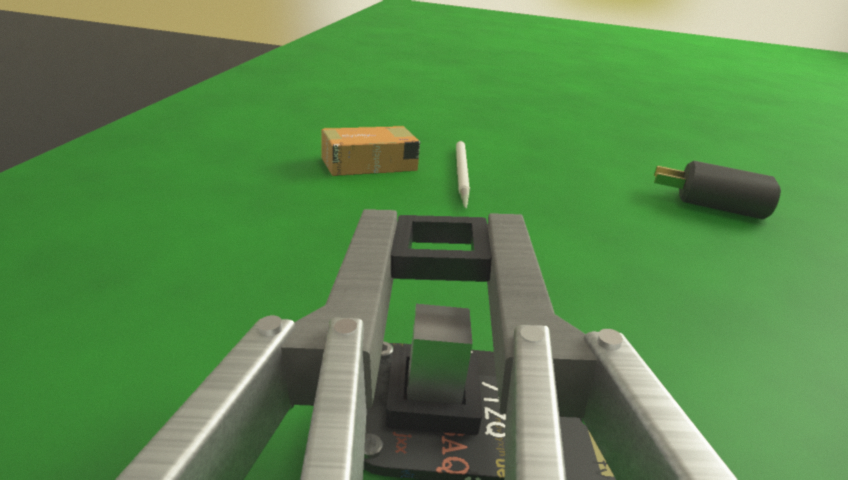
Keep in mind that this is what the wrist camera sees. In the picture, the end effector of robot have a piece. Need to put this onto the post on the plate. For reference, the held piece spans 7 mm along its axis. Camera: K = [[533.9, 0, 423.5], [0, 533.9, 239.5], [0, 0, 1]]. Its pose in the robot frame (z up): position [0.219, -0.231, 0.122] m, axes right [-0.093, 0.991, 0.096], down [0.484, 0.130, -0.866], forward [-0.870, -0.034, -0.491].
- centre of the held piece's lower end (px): [441, 257]
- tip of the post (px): [443, 322]
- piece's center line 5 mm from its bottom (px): [441, 241]
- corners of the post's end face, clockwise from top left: [416, 303], [469, 308], [472, 344], [413, 338]
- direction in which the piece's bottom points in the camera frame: [-0.01, 0.89, 0.45]
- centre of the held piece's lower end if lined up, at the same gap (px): [448, 286]
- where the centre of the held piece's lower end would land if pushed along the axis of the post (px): [436, 291]
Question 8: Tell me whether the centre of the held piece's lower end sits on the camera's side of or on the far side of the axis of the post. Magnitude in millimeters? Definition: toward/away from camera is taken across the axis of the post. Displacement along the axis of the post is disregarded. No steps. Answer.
far side, 14.2 mm
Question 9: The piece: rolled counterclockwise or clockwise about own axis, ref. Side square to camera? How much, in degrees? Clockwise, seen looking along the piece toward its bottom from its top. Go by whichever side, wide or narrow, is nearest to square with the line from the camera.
0°
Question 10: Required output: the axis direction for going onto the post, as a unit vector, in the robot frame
[0.00, 0.00, -1.00]
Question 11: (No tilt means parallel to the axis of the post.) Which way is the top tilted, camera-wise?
Away from the camera.
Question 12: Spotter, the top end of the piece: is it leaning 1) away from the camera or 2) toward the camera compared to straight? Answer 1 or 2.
1
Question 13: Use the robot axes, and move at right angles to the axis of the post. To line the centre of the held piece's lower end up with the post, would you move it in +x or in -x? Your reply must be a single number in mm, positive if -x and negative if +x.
-14.2
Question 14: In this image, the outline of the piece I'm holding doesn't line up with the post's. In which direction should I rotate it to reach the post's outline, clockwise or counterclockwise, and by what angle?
Counterclockwise, 2°.
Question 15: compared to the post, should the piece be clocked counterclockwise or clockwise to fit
counterclockwise
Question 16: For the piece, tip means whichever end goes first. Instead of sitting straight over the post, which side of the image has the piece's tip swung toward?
Right
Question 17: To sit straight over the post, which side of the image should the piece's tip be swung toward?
Left
